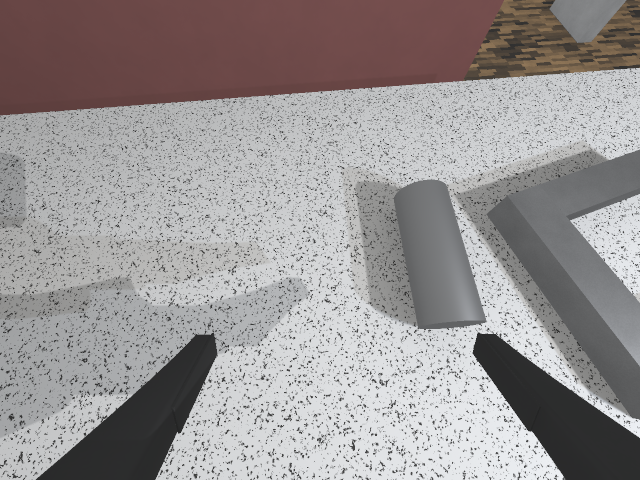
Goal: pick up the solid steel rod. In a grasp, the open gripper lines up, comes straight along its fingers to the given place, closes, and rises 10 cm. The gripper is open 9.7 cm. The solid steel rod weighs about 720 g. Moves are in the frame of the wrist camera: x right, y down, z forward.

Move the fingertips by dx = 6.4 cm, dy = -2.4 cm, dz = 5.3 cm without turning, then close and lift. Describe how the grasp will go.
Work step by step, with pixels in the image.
Open fingertips: (363, 265) and (534, 265)
Their height above the table: 3.5 cm
Way in: clear.
The fingers overlap it by 0.7 cm from their tips.
They meet a corner or a slope.
That's too steep for friction to hold.
Answer: It slips out of the fingers as they lift.

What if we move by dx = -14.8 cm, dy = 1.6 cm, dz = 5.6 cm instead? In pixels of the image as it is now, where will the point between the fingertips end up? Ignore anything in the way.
(80, 334)

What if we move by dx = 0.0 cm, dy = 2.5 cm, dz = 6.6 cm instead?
(335, 343)

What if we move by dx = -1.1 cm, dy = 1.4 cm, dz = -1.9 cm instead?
(316, 411)

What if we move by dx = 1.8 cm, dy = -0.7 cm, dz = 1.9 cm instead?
(382, 311)

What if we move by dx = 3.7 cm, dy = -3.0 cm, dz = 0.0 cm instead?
(443, 262)

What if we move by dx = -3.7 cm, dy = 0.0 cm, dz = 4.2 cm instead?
(269, 313)

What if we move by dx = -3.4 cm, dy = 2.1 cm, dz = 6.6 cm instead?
(280, 336)
